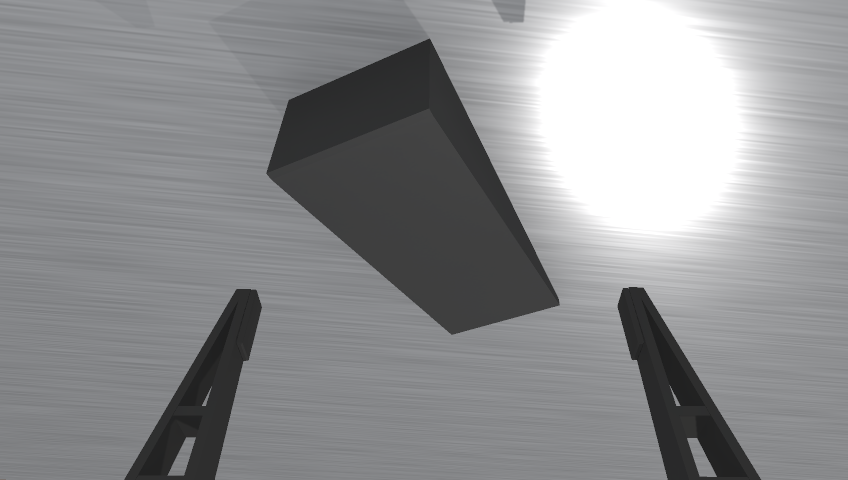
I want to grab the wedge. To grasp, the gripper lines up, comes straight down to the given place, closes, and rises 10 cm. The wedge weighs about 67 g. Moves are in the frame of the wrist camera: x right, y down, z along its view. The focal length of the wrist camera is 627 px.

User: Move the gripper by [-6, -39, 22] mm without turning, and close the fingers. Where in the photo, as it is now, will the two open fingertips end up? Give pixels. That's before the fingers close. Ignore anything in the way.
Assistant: [258, 134] and [567, 131]

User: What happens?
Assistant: It's held firmly, and lifts cleanly.
